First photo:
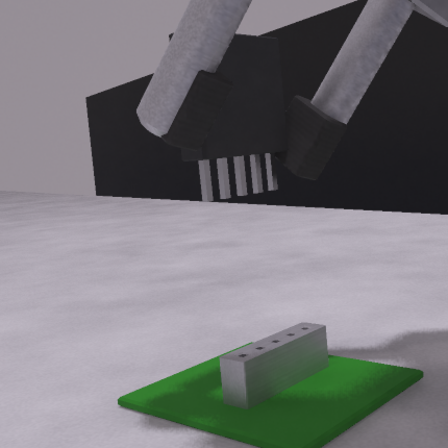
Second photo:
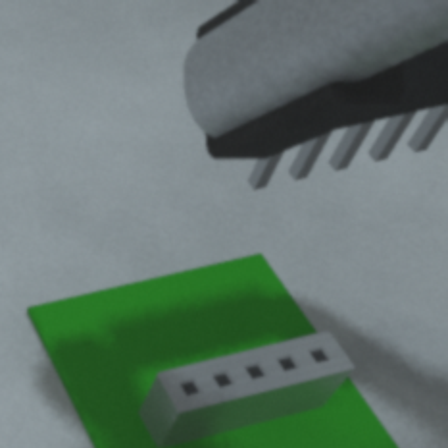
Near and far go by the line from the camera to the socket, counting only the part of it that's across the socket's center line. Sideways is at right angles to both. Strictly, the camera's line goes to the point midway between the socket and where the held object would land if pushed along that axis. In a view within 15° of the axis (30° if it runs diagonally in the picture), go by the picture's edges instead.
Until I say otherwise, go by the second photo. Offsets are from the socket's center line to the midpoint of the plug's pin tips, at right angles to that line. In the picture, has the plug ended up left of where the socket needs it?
Yes
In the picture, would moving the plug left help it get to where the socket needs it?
No
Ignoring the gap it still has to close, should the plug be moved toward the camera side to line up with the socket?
Yes
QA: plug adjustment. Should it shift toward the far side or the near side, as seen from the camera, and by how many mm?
Near side, 4 mm
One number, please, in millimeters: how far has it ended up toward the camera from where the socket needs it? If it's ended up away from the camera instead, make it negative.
-4 mm
